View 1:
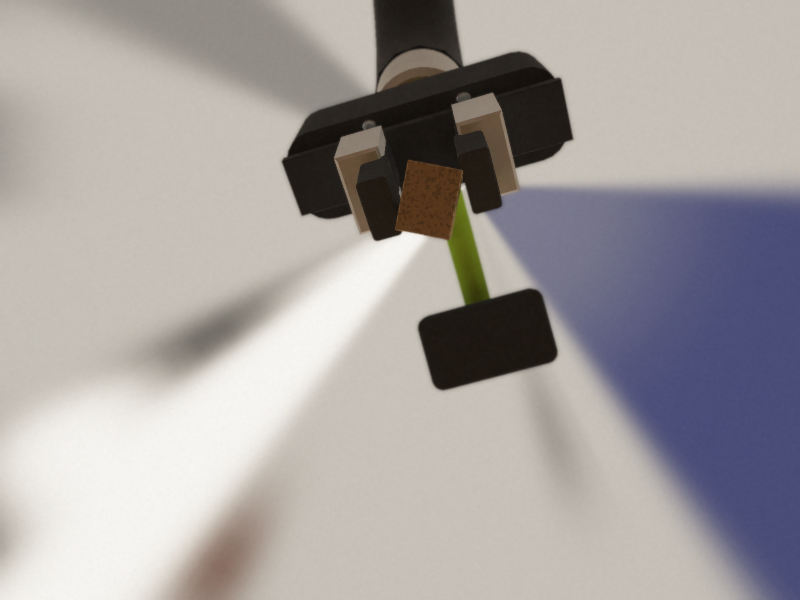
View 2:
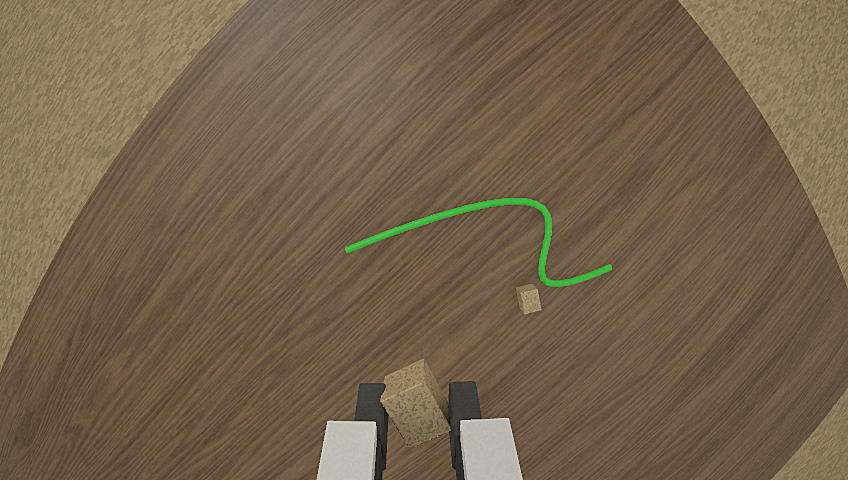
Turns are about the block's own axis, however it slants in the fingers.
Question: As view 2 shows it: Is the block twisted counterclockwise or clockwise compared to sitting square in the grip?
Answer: Counterclockwise
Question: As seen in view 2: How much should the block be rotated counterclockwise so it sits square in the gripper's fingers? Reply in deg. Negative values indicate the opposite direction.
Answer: -26.2
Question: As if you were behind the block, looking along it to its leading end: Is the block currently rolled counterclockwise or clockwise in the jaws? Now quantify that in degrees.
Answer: Counterclockwise, 26.2 degrees
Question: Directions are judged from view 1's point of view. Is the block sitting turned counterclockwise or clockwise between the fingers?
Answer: Clockwise
